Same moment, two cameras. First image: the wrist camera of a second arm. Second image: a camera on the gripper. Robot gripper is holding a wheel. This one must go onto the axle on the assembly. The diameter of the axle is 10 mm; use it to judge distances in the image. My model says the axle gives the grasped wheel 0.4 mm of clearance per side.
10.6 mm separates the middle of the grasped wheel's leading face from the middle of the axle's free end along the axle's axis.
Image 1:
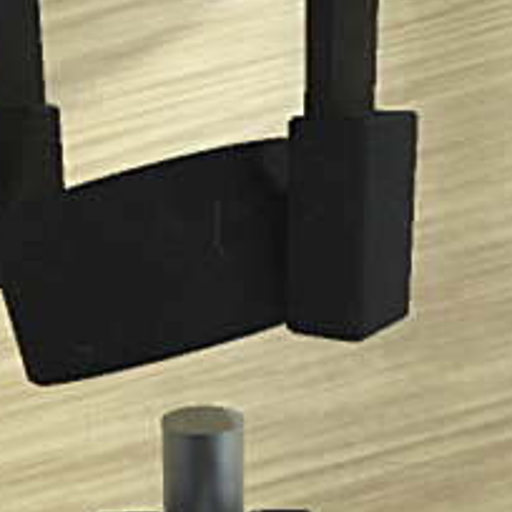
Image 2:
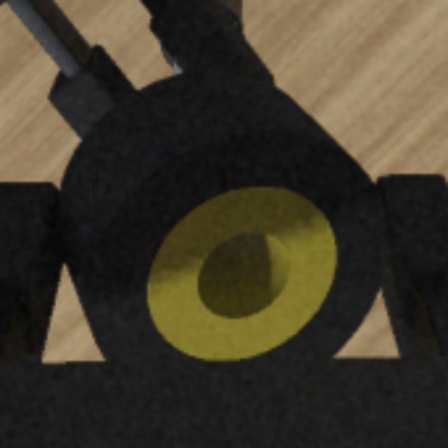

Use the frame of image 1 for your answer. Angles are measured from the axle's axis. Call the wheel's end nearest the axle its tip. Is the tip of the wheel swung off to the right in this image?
Yes.
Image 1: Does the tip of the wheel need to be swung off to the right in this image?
No.
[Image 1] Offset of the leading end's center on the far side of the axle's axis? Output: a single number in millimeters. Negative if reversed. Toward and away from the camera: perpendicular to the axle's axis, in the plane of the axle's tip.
-4
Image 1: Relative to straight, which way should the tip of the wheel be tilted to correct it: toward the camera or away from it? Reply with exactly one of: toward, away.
away
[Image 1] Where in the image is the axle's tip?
(202, 419)
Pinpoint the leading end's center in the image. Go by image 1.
(182, 343)
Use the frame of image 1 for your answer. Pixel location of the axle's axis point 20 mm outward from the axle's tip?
(199, 252)
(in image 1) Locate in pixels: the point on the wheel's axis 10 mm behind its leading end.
(158, 256)
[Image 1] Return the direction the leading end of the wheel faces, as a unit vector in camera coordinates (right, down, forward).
[0.26, 0.96, 0.13]
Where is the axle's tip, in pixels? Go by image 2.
(201, 192)
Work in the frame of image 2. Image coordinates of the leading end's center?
(193, 199)
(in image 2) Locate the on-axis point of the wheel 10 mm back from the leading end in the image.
(220, 239)
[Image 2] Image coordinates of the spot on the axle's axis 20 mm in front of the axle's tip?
(200, 273)
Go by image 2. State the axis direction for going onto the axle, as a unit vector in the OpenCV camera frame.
[0.02, -0.38, 0.93]
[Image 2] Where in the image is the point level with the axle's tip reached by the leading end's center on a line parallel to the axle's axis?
(194, 160)
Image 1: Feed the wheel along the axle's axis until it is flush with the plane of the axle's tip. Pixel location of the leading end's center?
(184, 432)
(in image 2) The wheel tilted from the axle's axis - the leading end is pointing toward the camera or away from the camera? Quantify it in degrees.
0 degrees
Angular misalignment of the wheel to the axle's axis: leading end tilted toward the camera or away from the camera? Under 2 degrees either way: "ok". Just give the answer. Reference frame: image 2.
ok
